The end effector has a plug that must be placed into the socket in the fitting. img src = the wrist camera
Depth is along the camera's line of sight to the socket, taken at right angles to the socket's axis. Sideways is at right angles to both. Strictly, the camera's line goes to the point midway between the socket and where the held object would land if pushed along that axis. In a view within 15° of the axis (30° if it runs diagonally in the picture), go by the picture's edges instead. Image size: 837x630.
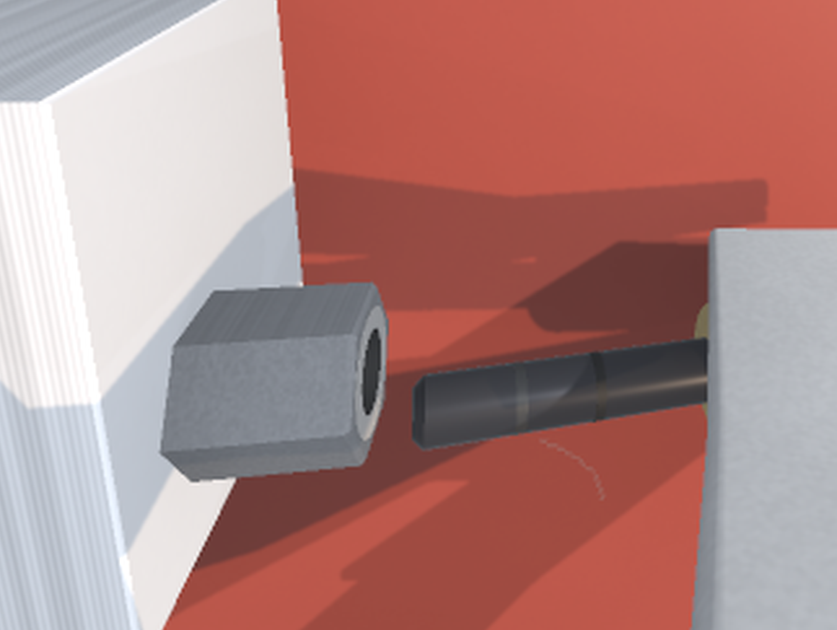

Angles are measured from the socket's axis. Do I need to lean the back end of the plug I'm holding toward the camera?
Yes.
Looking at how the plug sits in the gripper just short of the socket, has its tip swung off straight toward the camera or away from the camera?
Its tip has swung 11° toward the camera.
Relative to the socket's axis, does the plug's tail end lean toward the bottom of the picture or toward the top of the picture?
Up
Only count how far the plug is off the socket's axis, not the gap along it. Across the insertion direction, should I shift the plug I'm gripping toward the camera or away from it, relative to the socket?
I should shift it toward the camera.
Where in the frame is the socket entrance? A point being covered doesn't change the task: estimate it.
(371, 370)
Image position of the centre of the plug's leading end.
(412, 413)
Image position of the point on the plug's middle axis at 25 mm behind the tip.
(670, 374)
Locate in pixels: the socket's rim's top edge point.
(375, 327)
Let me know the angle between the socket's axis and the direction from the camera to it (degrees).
78°
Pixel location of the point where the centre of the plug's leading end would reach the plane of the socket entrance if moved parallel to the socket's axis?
(391, 415)
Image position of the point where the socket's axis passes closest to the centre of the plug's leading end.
(394, 369)
